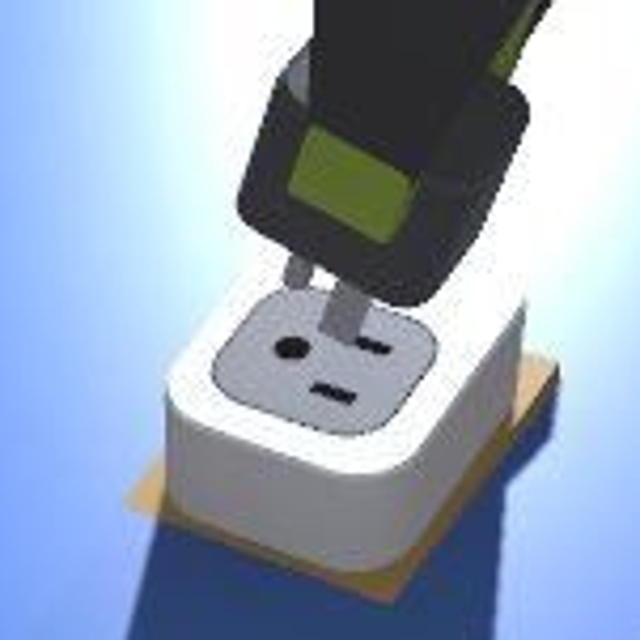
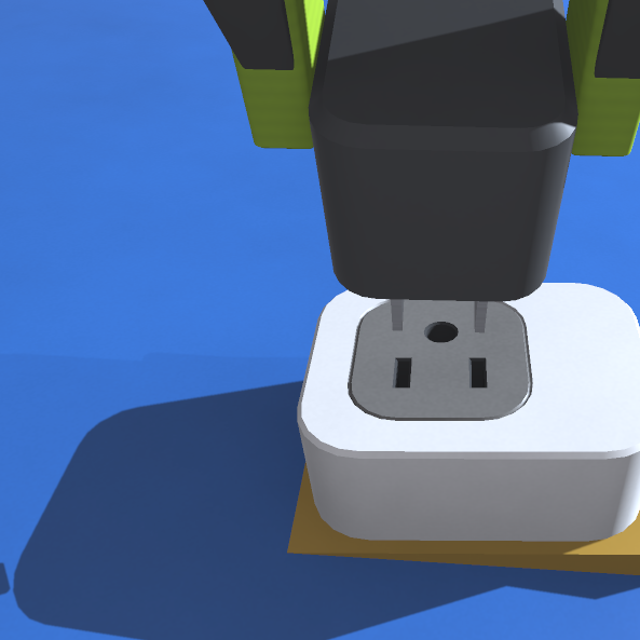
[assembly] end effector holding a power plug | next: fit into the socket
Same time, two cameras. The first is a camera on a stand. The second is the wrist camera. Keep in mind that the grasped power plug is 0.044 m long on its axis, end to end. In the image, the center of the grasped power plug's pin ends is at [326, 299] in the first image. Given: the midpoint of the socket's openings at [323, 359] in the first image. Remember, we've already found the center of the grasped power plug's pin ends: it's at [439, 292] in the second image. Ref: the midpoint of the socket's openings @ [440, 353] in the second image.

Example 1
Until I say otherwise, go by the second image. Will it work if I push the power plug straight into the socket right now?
Not yet. Swing the power plug's back end 15° away from the camera, pivoting on its tip. Then slide it straight in.
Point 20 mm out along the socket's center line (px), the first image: [327, 263]
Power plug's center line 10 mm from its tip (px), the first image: [343, 254]
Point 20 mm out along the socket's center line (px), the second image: [438, 253]
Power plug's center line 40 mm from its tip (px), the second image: [444, 64]
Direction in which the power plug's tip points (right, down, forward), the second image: [-0.02, 0.54, 0.84]
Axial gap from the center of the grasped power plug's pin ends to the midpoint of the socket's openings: 13 mm
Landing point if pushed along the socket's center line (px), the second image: [440, 352]
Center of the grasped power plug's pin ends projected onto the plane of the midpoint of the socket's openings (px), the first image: [323, 359]
